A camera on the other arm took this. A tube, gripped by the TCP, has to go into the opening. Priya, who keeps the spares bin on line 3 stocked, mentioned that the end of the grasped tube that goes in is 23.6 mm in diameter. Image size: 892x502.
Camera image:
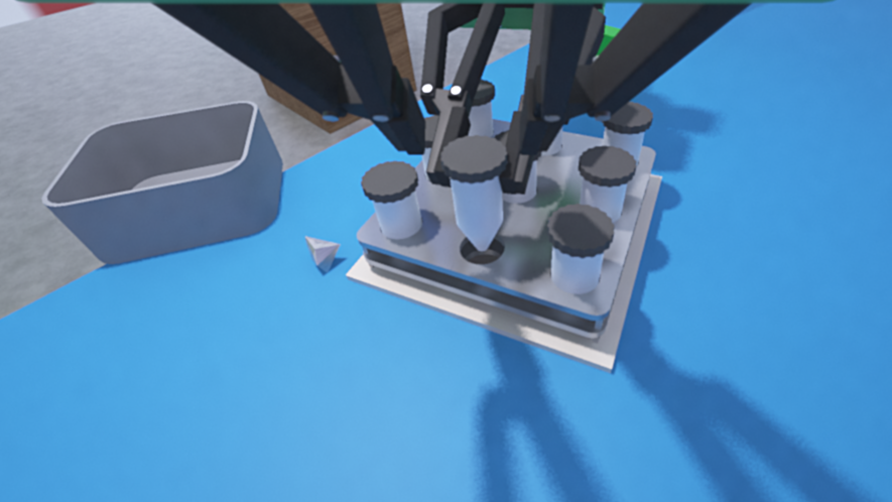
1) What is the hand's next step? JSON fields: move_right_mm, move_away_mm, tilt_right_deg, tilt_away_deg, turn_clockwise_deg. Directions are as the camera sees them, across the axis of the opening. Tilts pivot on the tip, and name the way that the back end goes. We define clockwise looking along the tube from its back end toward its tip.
{"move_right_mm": -0.1, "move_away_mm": 0.0, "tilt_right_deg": 0, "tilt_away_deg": 0, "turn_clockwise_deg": 0}
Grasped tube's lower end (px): (482, 247)
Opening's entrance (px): (482, 247)
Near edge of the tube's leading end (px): (482, 251)
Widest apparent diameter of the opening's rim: 45 px
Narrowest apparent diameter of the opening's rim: 33 px
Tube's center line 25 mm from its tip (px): (479, 212)
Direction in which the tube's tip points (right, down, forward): [0.05, 0.73, 0.68]
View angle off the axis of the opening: 43.2°
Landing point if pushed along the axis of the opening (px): (482, 247)
